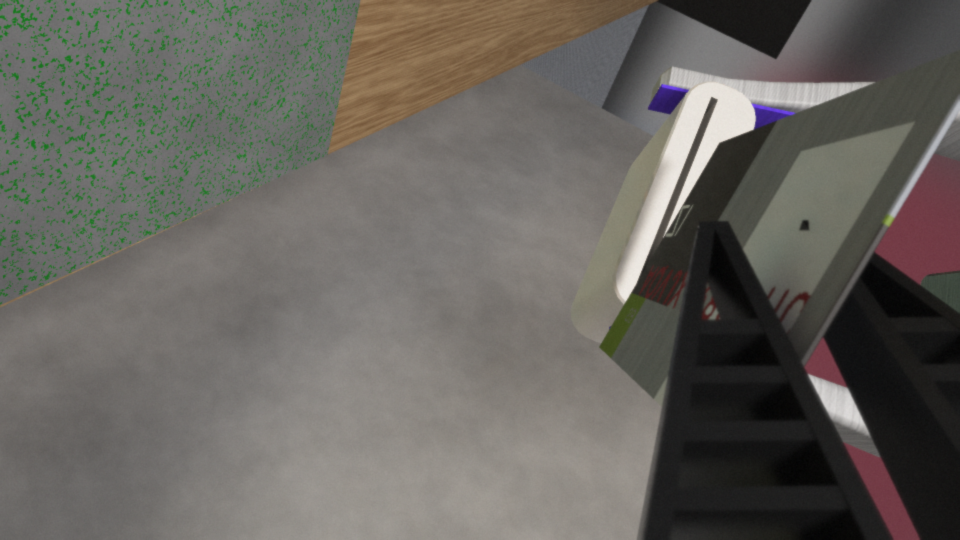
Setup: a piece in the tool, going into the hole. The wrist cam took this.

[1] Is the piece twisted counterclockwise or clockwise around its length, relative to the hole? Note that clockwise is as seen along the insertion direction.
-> Clockwise
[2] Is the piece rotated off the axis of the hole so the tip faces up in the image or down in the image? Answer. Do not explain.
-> Up
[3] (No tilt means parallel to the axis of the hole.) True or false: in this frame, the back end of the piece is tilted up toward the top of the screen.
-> False
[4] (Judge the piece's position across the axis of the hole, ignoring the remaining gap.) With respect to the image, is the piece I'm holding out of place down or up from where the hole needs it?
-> down
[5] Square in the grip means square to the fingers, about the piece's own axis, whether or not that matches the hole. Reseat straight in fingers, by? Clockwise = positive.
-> -30°
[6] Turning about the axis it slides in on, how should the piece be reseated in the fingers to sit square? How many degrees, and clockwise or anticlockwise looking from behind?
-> 30 degrees anticlockwise
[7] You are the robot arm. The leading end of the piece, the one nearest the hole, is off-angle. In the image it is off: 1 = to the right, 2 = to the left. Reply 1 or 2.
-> 1
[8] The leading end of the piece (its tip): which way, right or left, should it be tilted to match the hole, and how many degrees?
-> Left, 4°
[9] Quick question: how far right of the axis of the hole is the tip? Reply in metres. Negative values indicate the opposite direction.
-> -0.0088
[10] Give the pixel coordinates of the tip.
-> (660, 246)
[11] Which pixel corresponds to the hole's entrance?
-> (678, 189)
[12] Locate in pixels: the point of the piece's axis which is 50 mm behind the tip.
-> (740, 251)
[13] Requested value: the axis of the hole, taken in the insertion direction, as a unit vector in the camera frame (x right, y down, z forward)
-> [-0.07, 0.22, 0.97]
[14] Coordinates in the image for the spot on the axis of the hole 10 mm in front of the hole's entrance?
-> (692, 175)
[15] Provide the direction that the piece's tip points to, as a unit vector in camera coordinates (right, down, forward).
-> [0.00, -0.05, 1.00]
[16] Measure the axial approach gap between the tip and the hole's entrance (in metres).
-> 0.0099 m
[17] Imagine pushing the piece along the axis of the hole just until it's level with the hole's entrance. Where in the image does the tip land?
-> (647, 256)
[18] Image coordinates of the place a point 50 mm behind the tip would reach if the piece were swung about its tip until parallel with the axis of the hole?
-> (759, 169)
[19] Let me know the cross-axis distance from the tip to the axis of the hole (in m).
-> 0.0194 m
